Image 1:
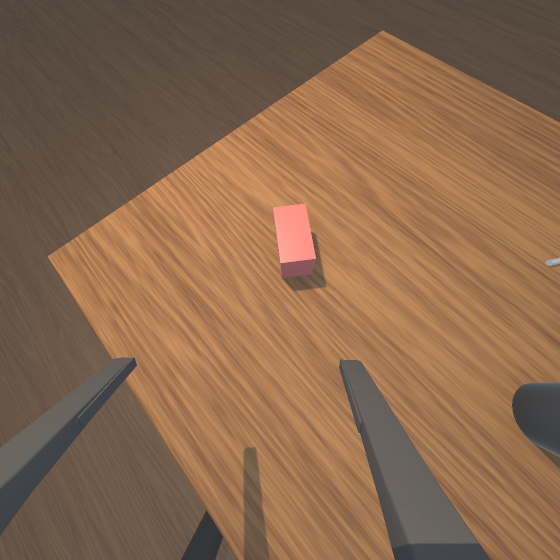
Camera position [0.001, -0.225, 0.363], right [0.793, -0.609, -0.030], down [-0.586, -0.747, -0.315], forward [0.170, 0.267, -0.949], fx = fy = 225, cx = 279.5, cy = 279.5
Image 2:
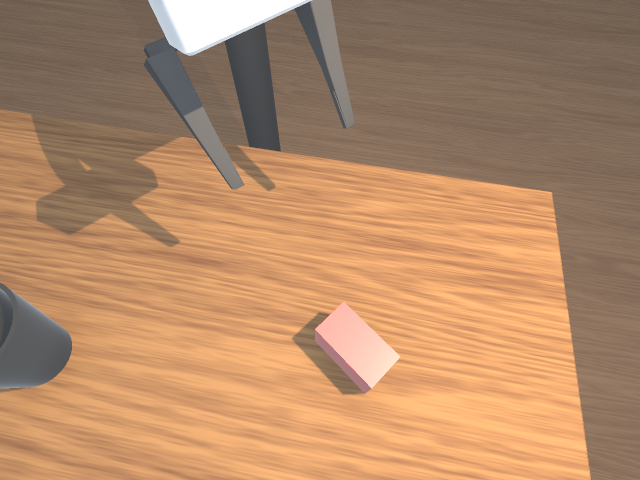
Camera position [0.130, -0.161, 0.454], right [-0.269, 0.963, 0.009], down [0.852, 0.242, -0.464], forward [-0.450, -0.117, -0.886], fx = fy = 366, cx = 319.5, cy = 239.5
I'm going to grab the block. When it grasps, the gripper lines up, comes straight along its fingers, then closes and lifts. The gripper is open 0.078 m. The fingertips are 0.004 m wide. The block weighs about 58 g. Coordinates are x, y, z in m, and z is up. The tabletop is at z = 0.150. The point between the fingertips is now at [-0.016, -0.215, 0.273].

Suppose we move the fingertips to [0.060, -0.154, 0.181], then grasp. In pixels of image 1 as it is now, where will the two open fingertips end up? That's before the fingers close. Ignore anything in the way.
[247, 246] and [334, 245]

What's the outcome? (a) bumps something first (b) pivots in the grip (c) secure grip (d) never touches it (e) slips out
c

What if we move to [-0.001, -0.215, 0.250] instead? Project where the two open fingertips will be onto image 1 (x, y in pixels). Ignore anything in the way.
[194, 339] and [353, 340]

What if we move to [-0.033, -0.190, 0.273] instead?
[72, 336] and [265, 337]

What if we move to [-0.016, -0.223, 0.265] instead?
[156, 377] and [349, 380]

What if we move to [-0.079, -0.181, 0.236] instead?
[44, 382] and [189, 384]

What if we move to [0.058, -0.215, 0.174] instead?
[287, 302] and [379, 302]

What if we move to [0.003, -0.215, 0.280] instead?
[170, 327] and [385, 328]

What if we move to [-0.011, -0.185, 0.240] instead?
[157, 308] and [296, 308]

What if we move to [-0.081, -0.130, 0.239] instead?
[8, 307] and [140, 307]
